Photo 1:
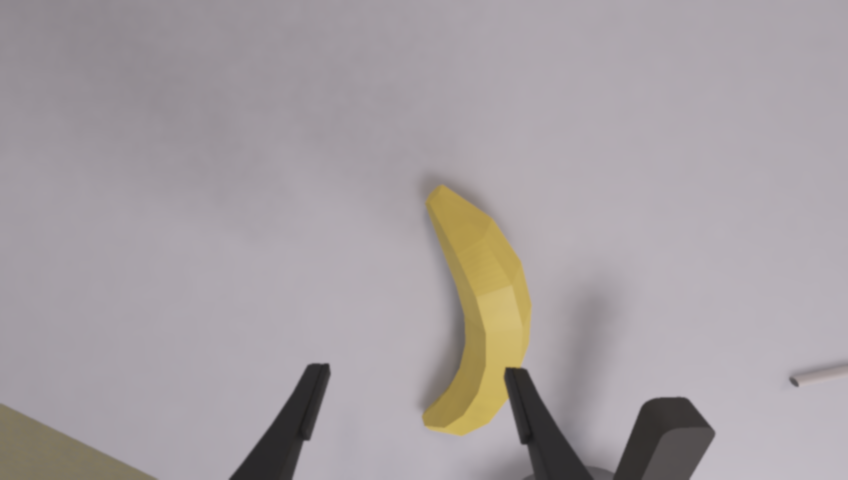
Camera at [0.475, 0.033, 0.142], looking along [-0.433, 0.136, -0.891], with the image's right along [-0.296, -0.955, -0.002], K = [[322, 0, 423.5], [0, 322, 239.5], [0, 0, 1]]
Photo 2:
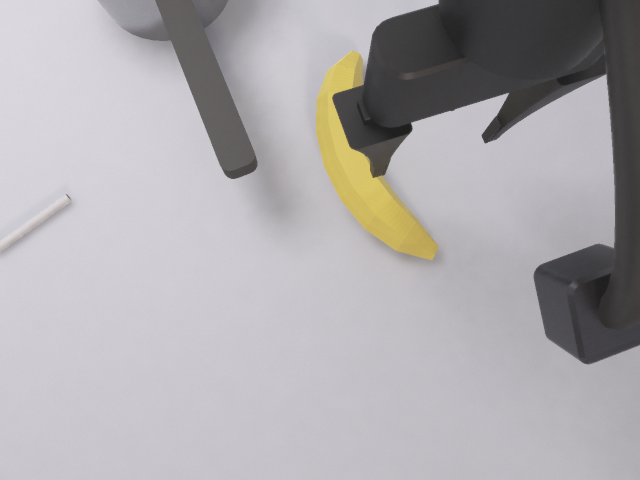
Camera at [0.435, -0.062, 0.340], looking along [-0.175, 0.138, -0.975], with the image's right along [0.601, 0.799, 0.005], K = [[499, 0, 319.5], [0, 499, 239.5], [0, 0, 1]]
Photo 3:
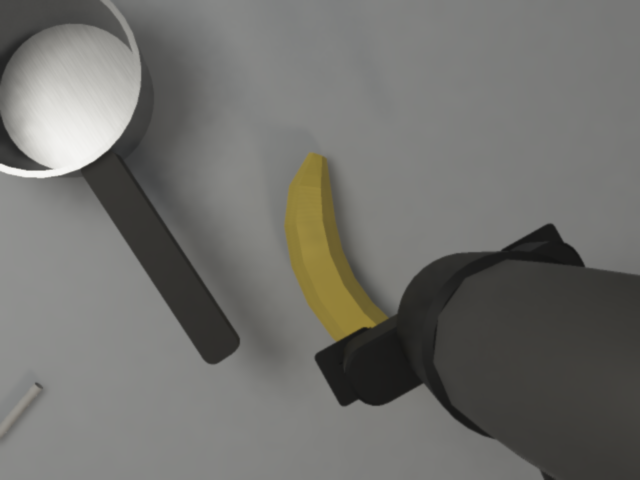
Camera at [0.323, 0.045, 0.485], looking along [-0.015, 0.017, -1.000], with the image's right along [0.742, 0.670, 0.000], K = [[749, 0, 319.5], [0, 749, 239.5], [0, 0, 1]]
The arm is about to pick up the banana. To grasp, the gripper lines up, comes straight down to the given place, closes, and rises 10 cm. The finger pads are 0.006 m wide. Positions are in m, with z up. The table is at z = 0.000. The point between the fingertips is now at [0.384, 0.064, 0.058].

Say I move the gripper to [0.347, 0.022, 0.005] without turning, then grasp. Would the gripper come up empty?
No

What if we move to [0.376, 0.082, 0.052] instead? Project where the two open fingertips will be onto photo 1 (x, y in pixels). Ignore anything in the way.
[303, 377] and [461, 380]

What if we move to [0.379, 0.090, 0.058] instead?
[275, 390] and [441, 393]
